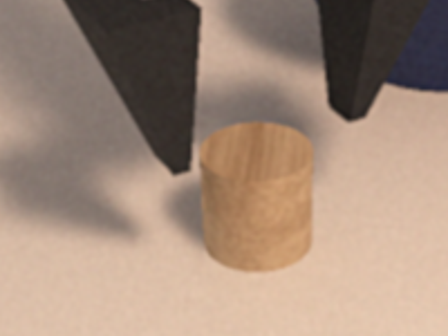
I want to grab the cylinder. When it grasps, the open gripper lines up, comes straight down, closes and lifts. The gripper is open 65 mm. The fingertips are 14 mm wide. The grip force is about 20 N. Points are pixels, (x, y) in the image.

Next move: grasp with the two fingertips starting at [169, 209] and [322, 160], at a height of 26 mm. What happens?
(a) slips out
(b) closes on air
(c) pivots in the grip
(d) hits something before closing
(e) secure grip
e
